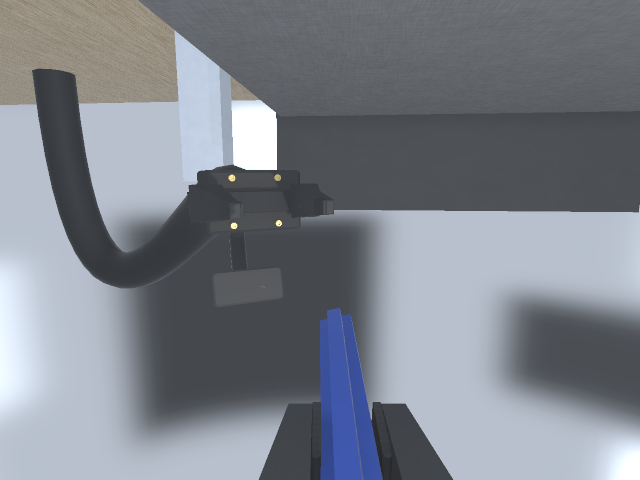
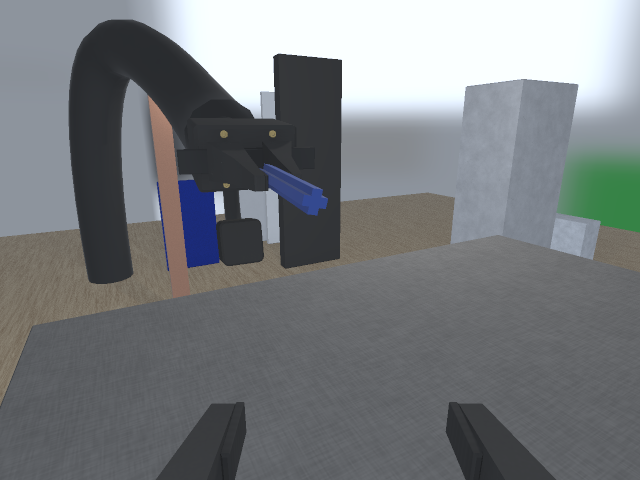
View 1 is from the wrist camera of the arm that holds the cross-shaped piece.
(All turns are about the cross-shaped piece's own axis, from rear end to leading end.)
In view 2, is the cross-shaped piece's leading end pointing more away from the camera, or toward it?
toward

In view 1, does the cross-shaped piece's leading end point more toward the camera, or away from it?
away

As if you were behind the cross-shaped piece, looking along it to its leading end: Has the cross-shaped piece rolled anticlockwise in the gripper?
yes

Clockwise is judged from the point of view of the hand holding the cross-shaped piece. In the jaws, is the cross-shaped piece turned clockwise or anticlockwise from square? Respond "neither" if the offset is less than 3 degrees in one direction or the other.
anticlockwise

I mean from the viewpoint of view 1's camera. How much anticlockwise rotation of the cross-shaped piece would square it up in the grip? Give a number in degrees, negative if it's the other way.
-13
